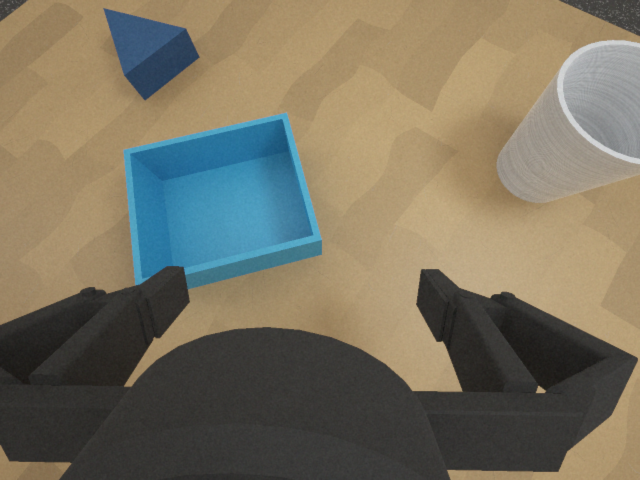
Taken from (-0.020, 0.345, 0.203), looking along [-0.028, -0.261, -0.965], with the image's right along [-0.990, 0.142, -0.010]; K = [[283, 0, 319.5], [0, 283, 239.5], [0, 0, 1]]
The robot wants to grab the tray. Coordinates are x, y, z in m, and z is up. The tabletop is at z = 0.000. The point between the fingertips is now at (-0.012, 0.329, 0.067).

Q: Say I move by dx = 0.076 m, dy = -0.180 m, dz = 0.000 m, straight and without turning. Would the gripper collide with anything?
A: No

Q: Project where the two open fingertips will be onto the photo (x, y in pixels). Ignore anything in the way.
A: (62, 20) and (234, 20)

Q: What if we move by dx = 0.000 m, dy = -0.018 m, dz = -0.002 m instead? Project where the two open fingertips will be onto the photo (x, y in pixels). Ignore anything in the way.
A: (188, 248) and (408, 250)

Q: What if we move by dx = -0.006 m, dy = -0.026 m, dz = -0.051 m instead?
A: (230, 253) and (393, 254)

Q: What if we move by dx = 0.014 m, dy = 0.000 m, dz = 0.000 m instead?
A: (157, 288) and (388, 291)

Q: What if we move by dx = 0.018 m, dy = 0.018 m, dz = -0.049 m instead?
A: (195, 326) and (371, 328)

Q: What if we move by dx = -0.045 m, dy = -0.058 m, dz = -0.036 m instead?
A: (279, 193) and (446, 194)

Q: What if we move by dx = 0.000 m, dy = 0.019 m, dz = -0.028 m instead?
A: (211, 323) and (409, 326)

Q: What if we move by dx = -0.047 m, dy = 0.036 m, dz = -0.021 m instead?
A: (298, 343) and (510, 346)
